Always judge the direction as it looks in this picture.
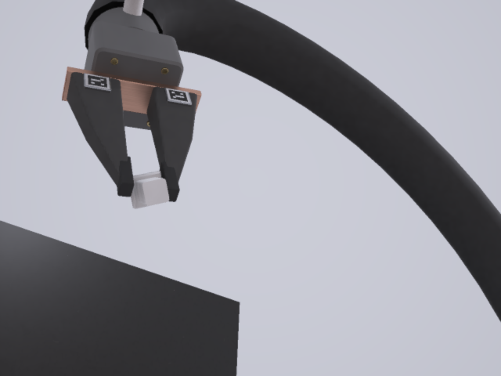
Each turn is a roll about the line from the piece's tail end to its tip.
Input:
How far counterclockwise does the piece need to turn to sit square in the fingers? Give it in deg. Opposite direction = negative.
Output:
-18
